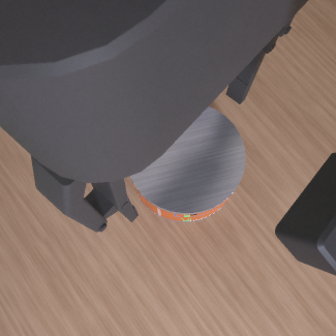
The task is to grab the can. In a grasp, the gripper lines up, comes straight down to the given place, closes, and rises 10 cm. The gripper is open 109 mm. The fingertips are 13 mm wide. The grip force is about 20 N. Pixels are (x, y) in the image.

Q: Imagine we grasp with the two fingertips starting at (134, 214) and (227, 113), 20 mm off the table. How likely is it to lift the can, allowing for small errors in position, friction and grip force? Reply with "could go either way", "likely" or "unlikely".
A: likely
